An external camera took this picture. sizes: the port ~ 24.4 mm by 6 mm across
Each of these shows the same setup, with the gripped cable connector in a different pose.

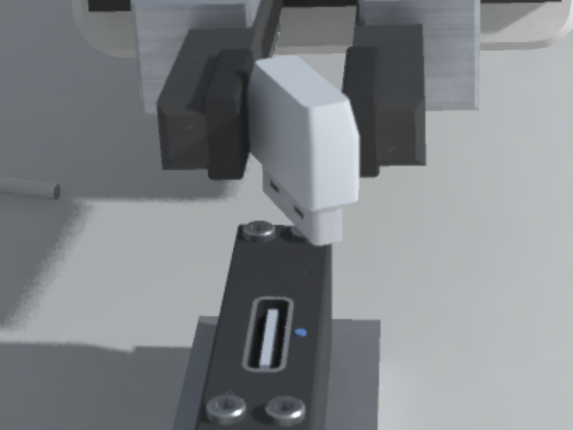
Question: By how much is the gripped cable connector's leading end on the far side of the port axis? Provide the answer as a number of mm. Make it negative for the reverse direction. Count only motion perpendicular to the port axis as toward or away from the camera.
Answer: -3.7
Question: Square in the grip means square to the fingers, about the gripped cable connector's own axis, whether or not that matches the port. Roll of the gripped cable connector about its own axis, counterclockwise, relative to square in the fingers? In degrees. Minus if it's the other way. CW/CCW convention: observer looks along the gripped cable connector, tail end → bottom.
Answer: 27
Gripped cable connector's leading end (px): (301, 214)
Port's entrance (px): (268, 332)

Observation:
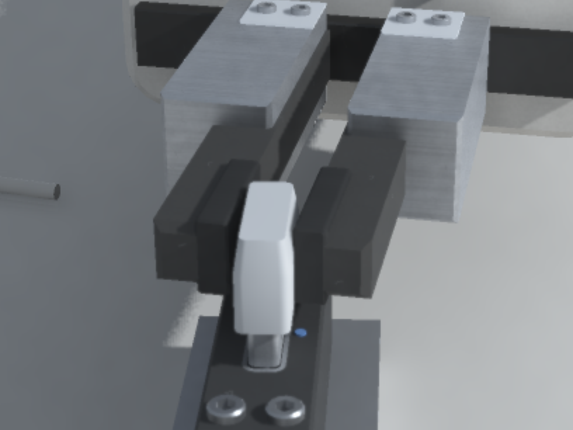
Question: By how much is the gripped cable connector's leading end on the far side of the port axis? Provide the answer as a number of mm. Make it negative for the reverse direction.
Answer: -0.1
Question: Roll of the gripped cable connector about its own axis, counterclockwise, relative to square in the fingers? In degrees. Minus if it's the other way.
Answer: 8
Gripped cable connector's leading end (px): (269, 332)
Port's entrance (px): (268, 332)

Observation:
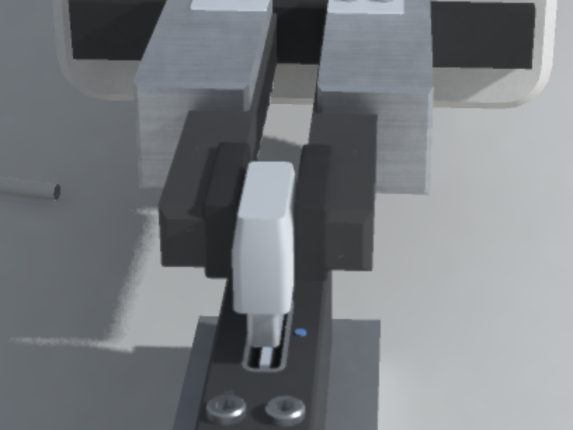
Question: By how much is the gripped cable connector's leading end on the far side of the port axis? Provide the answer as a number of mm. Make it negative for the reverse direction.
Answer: 0.0
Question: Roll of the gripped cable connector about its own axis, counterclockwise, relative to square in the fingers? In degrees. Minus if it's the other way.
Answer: 0
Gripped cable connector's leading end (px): (268, 313)
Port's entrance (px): (268, 332)

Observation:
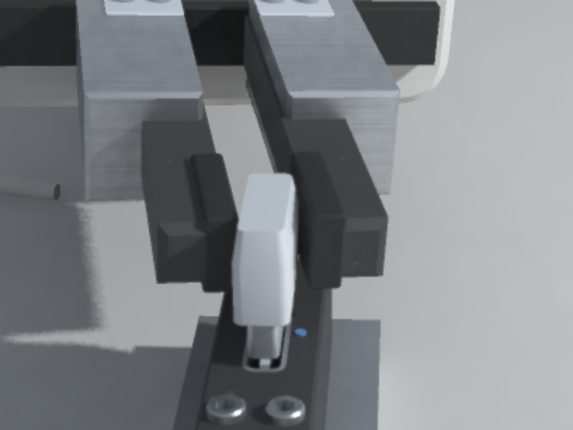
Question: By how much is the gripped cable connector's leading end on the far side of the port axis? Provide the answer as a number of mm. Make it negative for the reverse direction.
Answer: -0.2
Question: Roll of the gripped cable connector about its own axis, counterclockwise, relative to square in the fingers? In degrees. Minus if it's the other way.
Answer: -13
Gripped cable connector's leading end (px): (268, 324)
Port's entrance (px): (268, 332)

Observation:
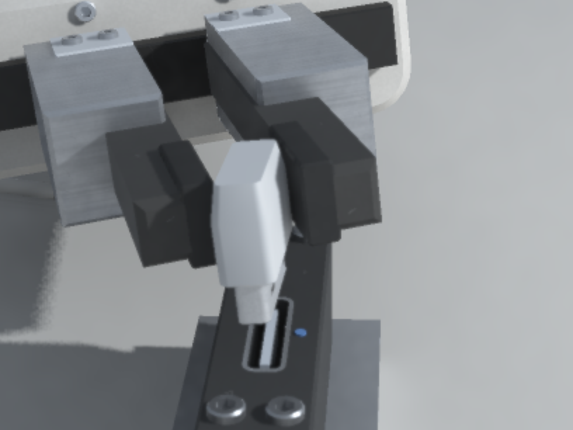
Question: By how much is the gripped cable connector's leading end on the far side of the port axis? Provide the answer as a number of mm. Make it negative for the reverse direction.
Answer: -5.6
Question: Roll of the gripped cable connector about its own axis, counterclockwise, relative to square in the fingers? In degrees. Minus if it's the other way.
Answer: -19
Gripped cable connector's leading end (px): (263, 295)
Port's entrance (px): (268, 332)

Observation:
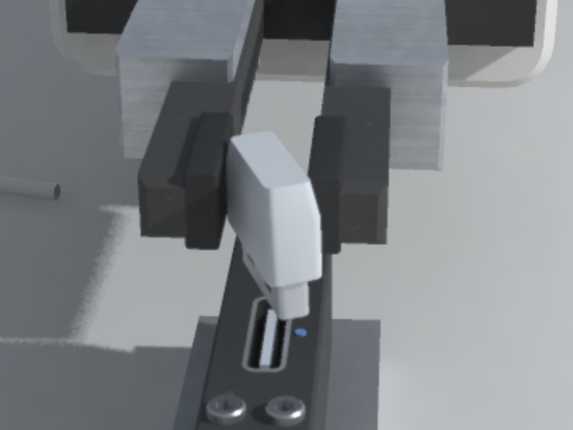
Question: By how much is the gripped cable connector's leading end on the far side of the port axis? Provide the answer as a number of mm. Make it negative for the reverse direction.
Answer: -2.9
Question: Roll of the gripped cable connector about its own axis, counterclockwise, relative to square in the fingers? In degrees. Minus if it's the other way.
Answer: 21
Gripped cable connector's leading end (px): (275, 286)
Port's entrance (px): (268, 332)

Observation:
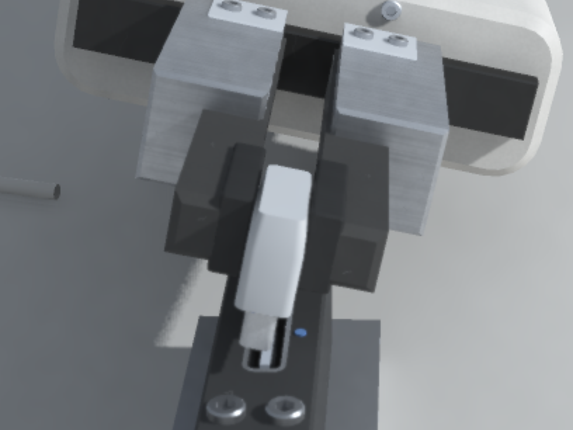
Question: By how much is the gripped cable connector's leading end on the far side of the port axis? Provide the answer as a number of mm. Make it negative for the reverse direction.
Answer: -3.9
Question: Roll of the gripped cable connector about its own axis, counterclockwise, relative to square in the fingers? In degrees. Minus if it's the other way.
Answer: 0
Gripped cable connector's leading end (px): (259, 318)
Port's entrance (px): (268, 332)

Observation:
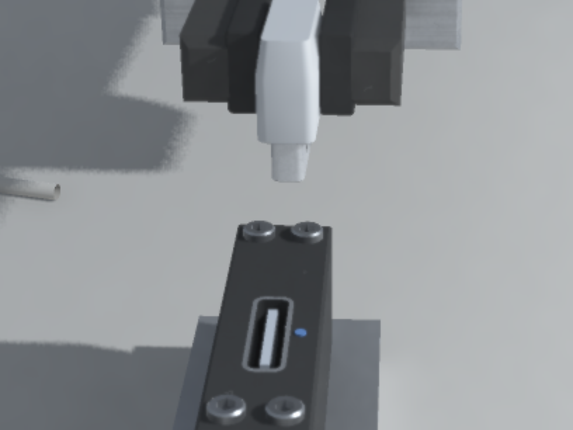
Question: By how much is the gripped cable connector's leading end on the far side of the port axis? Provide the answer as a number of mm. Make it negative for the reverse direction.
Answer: 5.4
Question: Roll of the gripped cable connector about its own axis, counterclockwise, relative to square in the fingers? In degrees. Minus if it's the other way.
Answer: 0
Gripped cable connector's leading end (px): (293, 153)
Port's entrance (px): (268, 332)
